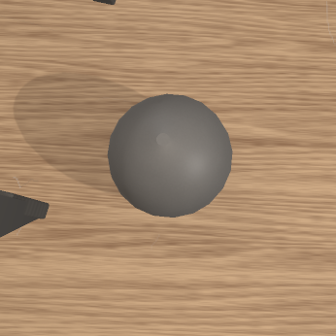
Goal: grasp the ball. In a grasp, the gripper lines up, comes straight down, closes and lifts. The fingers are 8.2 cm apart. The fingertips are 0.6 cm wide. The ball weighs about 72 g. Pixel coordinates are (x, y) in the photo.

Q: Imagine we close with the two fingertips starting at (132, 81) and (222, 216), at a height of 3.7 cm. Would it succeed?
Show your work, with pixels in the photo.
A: Way in: clear.
The fingers overlap it by 2.5 cm from their tips.
Width at the pads: 5.8 cm
Once gripped, the pads press on it about 10° from head-on.
Weight: about 72 g
Center of mass: (171, 156), 0.5 cm horizontally from the middle of where it's gripped
The pads can hold that.
Answer: Yes
